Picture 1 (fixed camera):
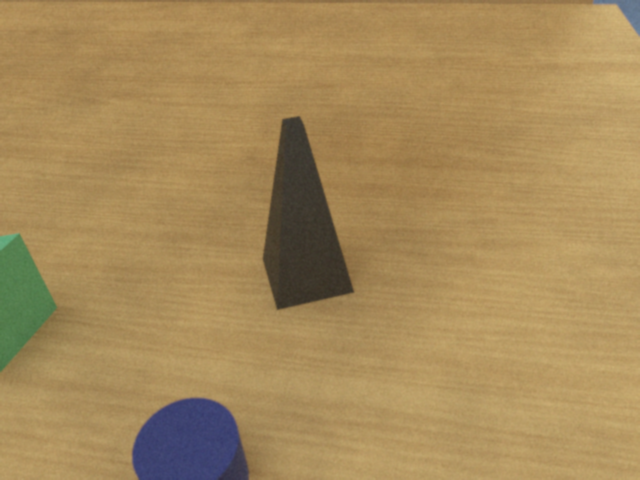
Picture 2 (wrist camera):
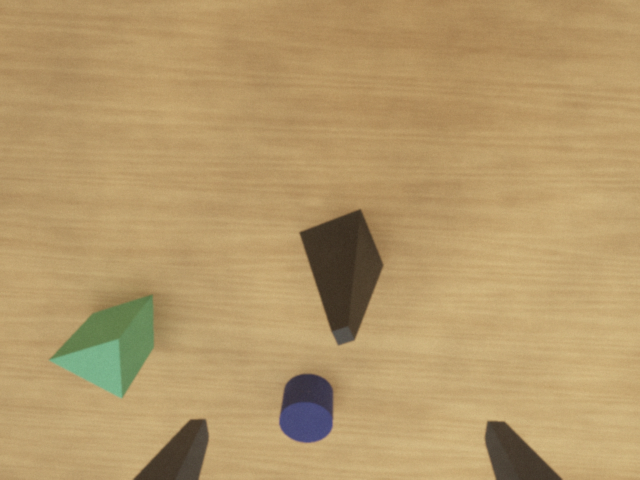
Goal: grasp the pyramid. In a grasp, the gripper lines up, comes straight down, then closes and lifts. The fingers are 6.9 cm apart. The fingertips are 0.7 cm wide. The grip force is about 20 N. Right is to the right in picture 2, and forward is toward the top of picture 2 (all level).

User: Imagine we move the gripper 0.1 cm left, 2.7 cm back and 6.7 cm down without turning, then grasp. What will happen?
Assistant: The fingers miss it, and close on air.
